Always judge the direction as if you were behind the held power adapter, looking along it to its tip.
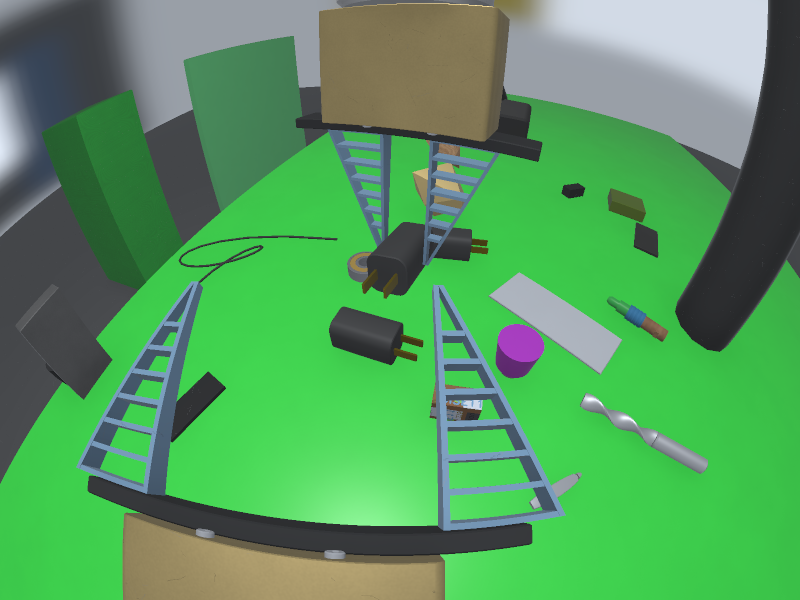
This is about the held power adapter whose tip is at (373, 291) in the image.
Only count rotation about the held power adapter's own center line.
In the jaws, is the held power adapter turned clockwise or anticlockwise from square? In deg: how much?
clockwise, 5°
